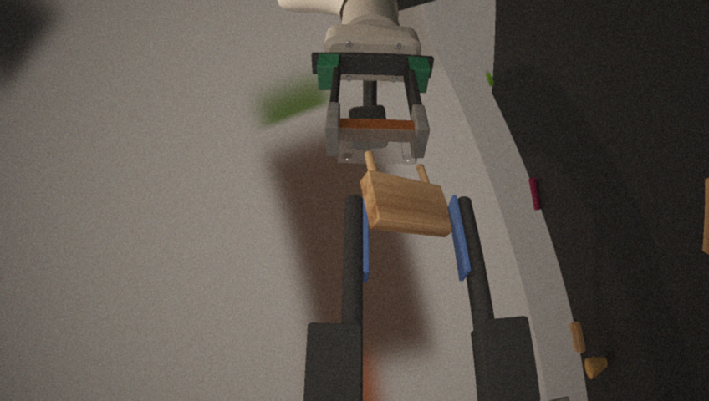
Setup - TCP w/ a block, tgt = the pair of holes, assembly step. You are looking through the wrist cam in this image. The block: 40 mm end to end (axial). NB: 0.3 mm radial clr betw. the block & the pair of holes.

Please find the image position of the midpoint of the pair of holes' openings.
(377, 156)

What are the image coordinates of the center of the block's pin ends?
(395, 159)

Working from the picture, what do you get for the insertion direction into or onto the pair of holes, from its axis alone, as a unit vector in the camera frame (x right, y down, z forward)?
[0.00, -0.80, 0.60]

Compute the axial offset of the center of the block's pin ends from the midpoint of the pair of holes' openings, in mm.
4.1

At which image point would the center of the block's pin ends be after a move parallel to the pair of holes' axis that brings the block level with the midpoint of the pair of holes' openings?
(394, 153)

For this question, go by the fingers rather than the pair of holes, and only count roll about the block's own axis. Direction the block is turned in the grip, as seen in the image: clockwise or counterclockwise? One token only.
clockwise

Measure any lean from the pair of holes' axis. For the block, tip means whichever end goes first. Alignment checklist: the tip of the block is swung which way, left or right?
left

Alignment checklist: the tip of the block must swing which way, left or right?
right

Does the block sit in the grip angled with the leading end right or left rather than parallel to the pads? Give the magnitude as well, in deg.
9° left

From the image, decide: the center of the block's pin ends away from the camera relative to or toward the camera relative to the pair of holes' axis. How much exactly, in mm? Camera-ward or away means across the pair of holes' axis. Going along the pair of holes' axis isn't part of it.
1.4 mm toward

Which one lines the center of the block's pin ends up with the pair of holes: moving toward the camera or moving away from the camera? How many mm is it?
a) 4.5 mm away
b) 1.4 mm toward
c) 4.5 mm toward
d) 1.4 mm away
d

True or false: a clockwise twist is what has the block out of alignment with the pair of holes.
True

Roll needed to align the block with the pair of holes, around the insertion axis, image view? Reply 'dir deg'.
ccw 25

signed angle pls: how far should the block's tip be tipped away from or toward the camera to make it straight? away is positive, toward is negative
+3°

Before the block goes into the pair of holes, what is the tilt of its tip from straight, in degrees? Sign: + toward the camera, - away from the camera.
+3°
